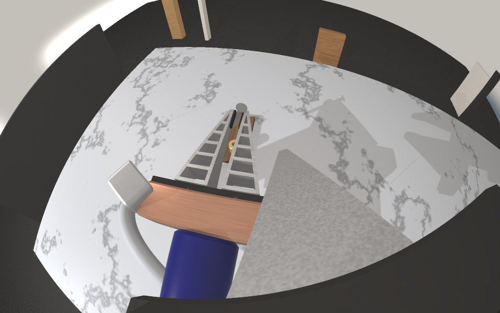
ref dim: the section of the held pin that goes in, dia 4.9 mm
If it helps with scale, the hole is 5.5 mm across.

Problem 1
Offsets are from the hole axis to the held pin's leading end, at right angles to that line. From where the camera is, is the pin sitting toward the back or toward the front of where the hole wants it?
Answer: back
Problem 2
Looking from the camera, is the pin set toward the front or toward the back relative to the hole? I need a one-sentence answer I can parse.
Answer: It is set toward the back.
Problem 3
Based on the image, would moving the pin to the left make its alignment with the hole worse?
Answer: No
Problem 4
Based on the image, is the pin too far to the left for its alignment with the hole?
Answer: No
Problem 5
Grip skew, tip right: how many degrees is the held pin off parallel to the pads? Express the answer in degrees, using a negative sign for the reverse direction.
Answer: -20
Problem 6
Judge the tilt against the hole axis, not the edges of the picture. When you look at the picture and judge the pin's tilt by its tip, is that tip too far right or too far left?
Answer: The tip is too far left.
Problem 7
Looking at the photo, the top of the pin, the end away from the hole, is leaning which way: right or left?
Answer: right
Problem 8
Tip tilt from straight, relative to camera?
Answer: 6° away from the camera.
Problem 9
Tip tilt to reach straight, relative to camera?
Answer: 6° toward the camera.
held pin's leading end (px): [232, 127]
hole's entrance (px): [234, 144]
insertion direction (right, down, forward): [0.03, 0.49, 0.87]
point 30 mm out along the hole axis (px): [231, 127]
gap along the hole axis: 24.9 mm
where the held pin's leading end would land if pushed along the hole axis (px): [235, 140]
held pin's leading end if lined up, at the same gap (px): [231, 131]
